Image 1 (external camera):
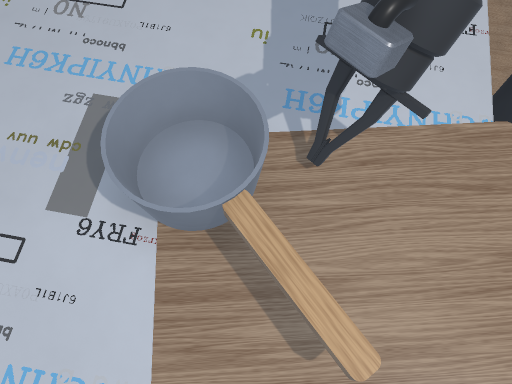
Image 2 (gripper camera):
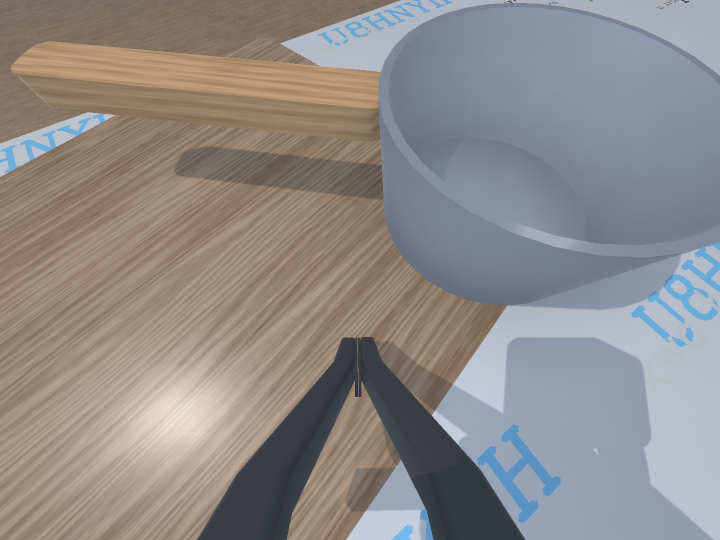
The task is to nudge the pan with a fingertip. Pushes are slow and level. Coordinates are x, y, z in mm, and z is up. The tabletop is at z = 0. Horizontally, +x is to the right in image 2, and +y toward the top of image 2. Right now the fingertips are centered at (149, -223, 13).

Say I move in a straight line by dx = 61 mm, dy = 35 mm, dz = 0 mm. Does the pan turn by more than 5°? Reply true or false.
true
